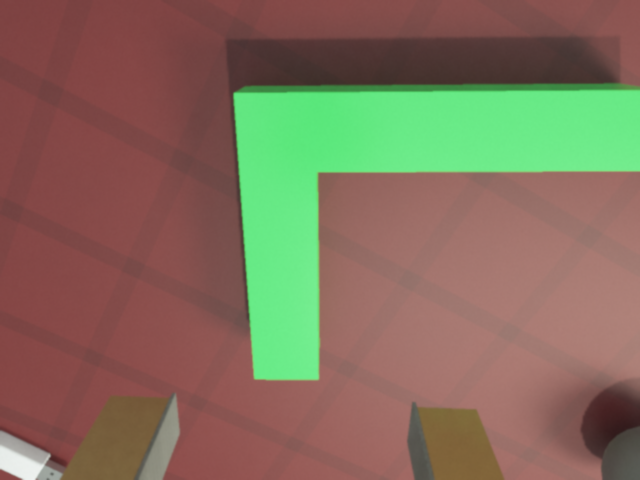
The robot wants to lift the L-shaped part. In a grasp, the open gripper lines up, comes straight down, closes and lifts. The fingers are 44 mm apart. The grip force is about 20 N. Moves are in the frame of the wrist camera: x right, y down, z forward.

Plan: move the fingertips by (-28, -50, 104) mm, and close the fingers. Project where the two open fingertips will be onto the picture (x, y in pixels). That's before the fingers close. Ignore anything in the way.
(182, 197) and (292, 201)

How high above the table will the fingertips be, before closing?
18 mm

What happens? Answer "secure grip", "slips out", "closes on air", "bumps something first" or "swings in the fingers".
bumps something first

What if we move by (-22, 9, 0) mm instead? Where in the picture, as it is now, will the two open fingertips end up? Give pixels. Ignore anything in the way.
(62, 458) and (293, 467)

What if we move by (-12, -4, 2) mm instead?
(118, 390) and (345, 399)

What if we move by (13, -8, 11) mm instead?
(255, 355) and (463, 363)
